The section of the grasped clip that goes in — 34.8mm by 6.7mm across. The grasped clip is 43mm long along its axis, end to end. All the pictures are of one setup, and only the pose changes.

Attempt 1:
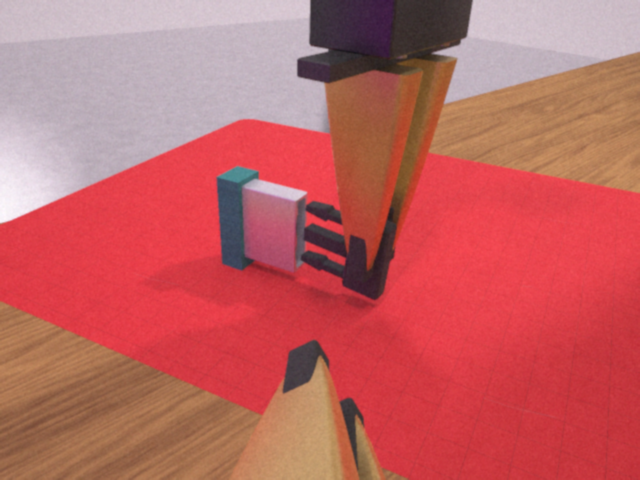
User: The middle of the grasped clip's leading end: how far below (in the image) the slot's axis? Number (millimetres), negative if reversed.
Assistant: -1.9
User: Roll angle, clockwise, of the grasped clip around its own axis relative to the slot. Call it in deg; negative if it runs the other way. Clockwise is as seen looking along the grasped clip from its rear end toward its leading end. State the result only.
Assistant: 0
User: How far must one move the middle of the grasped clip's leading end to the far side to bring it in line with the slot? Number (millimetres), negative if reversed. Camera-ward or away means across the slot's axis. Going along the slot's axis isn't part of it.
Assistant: -1.3
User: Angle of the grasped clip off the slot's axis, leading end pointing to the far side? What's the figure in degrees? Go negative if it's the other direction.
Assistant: 1

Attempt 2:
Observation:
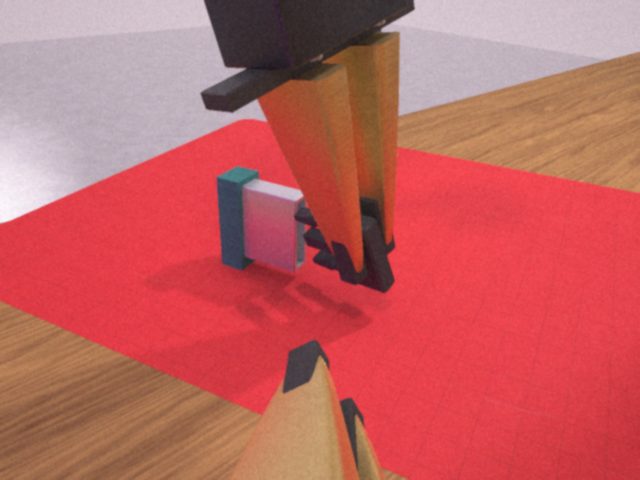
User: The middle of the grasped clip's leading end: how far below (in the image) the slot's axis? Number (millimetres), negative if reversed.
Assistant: 0.2
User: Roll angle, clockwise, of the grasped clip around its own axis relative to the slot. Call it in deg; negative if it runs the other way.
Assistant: -19
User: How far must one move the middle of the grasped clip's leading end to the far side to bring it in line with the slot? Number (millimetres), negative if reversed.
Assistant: -0.4
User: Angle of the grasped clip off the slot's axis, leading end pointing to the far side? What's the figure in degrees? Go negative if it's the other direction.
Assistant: 16

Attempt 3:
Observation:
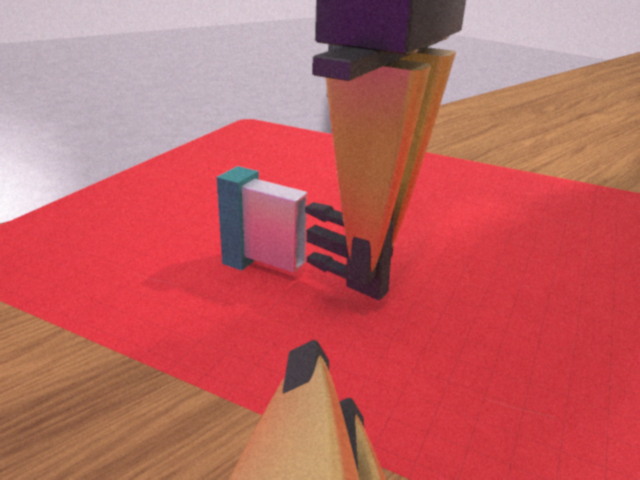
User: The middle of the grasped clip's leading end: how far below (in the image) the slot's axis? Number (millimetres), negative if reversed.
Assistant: -1.5
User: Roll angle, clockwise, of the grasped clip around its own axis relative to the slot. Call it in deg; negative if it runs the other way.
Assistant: -3
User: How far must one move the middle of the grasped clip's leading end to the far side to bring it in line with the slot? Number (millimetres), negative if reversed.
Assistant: -1.7
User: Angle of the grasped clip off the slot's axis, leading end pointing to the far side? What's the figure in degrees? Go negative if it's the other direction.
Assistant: 8

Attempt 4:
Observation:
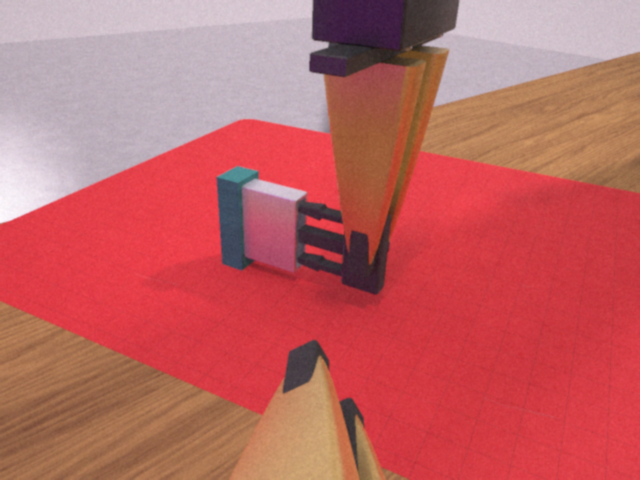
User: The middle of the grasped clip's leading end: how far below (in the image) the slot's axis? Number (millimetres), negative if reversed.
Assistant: -0.3
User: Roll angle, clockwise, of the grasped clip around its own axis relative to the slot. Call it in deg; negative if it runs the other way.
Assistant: 0
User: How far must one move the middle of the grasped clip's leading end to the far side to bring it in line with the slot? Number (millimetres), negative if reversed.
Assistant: 0.2
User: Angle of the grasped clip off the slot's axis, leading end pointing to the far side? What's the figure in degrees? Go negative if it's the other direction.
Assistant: 0

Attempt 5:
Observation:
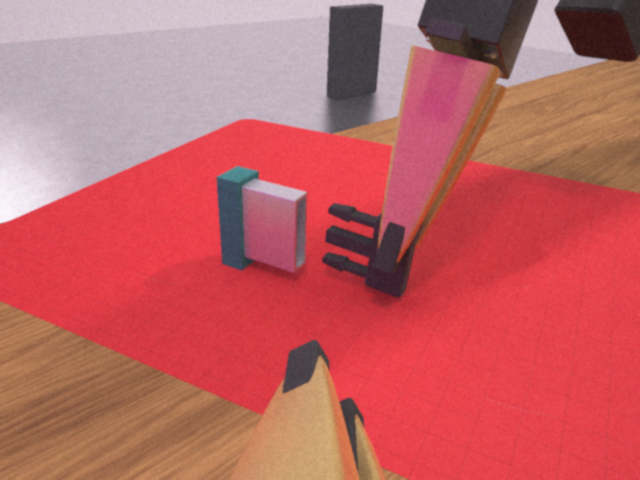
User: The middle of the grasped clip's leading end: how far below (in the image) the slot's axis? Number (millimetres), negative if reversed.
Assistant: -3.8
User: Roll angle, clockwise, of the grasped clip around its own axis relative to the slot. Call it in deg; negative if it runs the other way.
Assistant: 1
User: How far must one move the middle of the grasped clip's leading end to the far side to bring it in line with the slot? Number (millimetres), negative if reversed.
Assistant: -10.5
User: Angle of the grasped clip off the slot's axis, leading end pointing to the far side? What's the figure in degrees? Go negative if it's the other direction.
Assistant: -2

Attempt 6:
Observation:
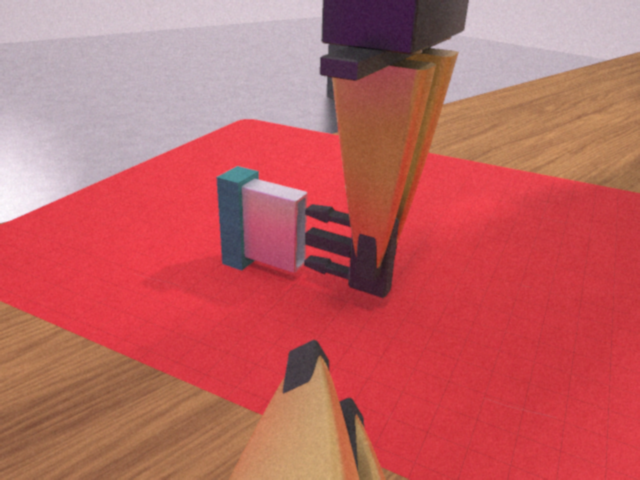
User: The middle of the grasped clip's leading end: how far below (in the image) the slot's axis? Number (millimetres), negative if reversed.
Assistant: 0.0
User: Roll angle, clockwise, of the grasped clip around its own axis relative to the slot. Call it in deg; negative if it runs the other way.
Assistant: 0
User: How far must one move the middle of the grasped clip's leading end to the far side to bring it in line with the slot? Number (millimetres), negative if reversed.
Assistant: 0.0
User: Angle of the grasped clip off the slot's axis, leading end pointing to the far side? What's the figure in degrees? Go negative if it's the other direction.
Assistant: 0

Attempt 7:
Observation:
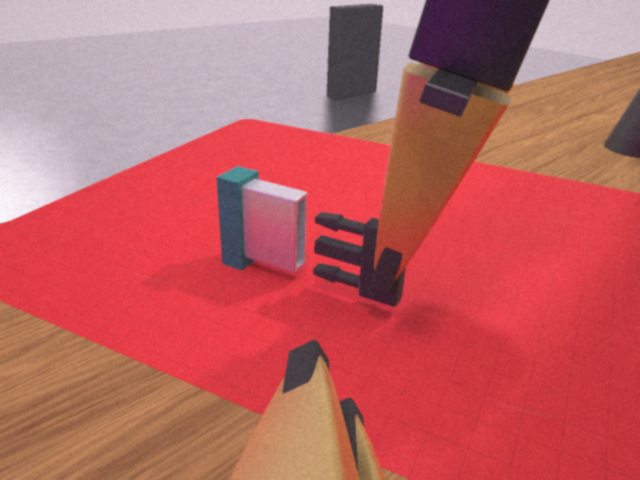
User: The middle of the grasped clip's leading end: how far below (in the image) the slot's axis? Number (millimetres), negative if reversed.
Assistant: 2.5
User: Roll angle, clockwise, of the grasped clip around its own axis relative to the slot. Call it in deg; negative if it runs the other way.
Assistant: 0
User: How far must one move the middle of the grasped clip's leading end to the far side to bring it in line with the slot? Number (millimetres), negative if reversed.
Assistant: 1.2
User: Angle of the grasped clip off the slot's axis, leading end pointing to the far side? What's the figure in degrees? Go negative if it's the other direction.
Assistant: -1
